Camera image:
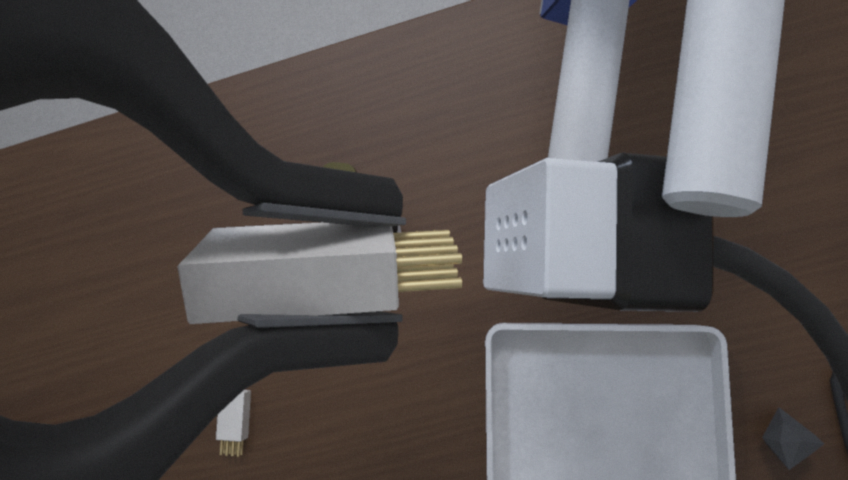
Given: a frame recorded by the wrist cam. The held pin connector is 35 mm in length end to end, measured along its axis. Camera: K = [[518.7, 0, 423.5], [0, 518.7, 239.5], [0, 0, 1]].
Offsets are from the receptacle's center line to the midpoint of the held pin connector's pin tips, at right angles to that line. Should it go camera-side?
No.
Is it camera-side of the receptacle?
Yes.
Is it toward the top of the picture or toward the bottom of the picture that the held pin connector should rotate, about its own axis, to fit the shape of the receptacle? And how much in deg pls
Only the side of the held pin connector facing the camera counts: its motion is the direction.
21° up
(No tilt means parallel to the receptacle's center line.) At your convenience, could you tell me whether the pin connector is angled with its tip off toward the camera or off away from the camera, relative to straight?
Toward
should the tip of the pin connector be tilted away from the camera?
yes
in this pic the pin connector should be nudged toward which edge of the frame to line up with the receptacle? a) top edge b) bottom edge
a
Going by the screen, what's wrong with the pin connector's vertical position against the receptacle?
It's low
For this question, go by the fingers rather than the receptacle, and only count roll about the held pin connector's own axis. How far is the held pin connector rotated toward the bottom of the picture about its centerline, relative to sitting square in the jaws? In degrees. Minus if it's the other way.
22
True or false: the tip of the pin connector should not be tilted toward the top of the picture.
True
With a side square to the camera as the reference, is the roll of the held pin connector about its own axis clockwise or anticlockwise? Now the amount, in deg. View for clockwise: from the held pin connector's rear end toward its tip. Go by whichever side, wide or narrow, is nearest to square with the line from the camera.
21° clockwise
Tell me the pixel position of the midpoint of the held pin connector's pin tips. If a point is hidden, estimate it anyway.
(454,257)
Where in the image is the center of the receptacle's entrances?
(510,232)
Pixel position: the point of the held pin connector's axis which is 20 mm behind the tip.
(313,265)
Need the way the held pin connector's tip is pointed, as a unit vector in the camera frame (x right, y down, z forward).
[0.99, -0.06, 0.09]
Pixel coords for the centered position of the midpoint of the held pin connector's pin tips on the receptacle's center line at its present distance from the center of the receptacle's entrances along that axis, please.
(453,229)
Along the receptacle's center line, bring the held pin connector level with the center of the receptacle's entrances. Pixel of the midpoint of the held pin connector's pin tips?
(512,259)
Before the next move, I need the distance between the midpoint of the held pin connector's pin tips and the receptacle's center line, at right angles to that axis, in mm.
4
